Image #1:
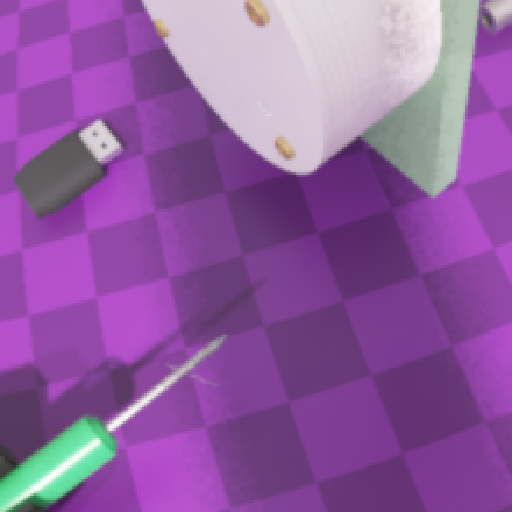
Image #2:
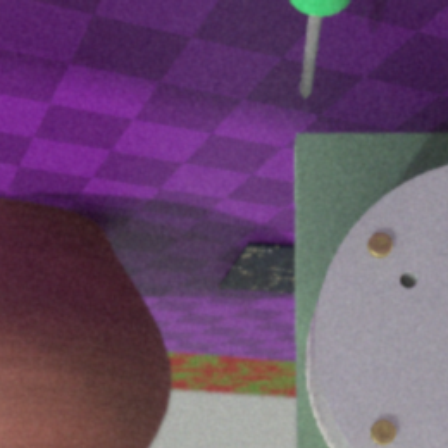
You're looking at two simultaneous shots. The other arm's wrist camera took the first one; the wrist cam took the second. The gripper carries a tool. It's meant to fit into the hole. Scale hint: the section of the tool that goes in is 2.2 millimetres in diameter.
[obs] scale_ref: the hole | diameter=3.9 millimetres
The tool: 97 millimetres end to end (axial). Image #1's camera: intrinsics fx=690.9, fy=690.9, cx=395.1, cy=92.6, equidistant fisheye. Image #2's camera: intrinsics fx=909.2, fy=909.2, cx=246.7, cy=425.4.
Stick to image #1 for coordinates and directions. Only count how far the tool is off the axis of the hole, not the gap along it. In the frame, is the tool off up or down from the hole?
down
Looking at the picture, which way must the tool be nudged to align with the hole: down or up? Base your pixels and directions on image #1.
Up
